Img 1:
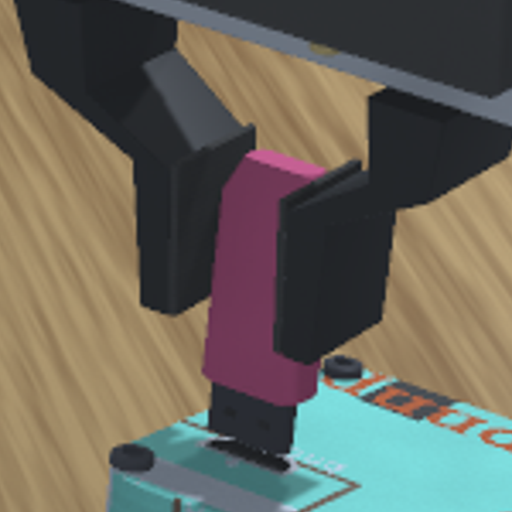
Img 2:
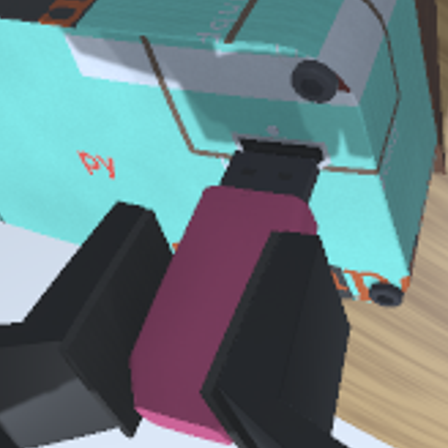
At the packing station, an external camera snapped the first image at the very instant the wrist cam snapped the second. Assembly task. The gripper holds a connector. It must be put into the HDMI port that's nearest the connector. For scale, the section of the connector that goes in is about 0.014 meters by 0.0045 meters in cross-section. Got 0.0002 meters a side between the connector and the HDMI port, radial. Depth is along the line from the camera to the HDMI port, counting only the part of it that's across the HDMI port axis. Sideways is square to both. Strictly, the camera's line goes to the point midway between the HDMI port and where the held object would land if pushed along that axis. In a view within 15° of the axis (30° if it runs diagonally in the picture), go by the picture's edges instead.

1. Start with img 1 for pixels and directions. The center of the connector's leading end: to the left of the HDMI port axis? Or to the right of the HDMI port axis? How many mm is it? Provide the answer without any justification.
left, 0.1 mm
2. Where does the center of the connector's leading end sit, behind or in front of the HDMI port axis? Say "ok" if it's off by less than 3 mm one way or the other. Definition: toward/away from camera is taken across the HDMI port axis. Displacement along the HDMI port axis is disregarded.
ok
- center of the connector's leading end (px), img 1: (252, 440)
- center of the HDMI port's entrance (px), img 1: (251, 454)
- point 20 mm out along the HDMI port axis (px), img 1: (266, 334)
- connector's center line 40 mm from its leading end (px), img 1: (281, 196)
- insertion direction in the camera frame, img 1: [-0.18, 0.93, 0.33]
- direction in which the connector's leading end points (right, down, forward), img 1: [-0.18, 0.93, 0.33]
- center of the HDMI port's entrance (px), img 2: (282, 152)
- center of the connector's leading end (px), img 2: (278, 163)
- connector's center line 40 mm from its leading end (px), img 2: (194, 390)
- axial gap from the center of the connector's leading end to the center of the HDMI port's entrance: 2.3 mm
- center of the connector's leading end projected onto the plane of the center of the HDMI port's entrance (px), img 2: (283, 153)
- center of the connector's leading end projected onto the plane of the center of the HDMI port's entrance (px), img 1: (250, 454)
